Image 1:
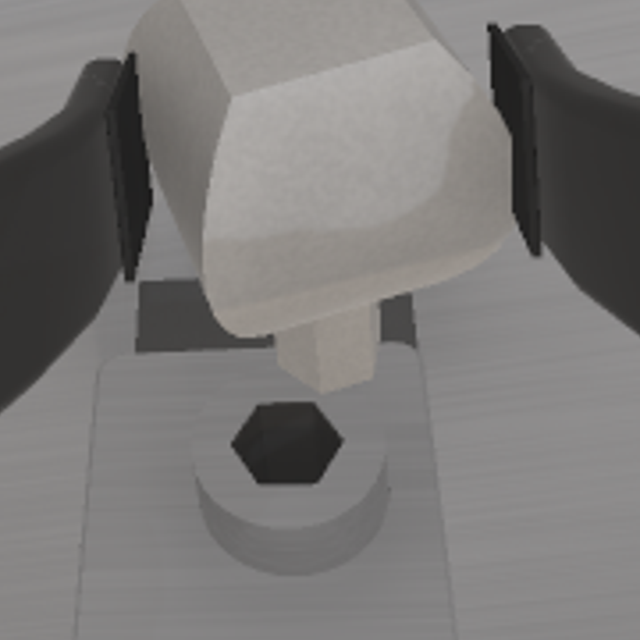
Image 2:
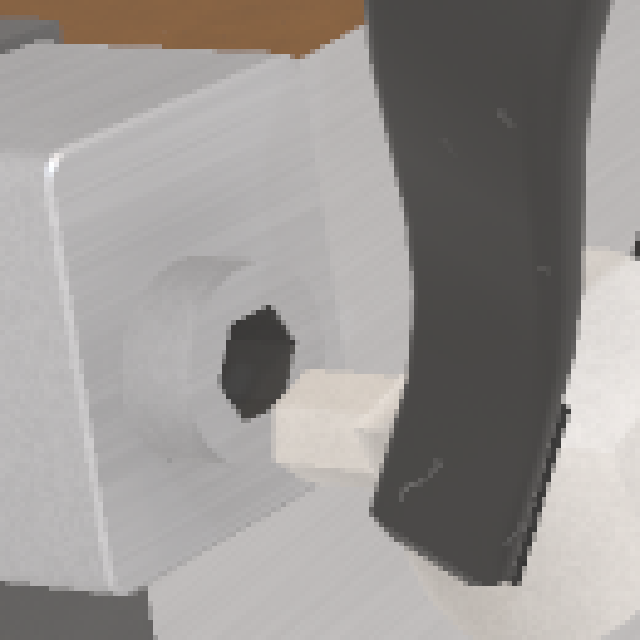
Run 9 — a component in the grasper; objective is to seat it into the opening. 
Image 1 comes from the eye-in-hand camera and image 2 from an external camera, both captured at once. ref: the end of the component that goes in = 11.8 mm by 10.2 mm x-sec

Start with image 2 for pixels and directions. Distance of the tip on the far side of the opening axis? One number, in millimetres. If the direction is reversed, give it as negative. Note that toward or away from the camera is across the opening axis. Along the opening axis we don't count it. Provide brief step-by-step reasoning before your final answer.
Image 2: tip at [304, 425], opening at [257, 363]
Image 1: tip at [330, 352], opening at [286, 442]
Let g be the gap along the axis, d the offset away from image 2's camera, and s the offset downward in image 2
s ≈ 6.0 mm
In image 2 it looks 5.5 mm out along the axis: 0.77 g + 0.64 d - 0.01 s = 5.5
In image 1 it looks 5.8 mm across the axis (right is positive): -0.88 d + 0.47 s = 5.8
Solving: g = 10.0 mm, d = -3.4 mm
Final answer: -3.4
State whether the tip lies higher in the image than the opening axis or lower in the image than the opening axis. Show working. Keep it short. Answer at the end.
Tip at [304, 425], opening at [257, 363]
Gap along the axis ≈ 10.0 mm
Pushed straight in, it lands at [228, 418]
Its miss has a component of 57.6 px toward the bottom of the picture
Scale that way ≈ 9.68 px/mm
Offset = 57.6 / 9.68 = 6.0 mm
Final answer: lower
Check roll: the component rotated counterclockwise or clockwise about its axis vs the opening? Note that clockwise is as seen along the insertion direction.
counterclockwise
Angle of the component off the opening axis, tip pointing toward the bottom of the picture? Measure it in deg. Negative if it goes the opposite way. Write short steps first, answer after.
Tip at [304, 425]
30 mm back along its center line: [543, 447]
If it were straight, that would be at [543, 447]
The difference has a component of 0.0 px toward the bottom of the picture
At about 10.12 px/mm, that's 0.0 / 10.12 = 0.0 mm
Its back end leans asin(0.0 / 30) = 0° that way
Final answer: 0
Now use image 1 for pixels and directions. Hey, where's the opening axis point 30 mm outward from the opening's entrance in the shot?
[264, 256]
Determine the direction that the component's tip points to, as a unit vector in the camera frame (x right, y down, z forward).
[0.15, 0.79, 0.60]
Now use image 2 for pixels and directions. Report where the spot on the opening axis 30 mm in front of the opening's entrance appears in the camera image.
[490, 383]
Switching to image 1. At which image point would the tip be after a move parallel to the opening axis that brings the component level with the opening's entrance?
[335, 410]
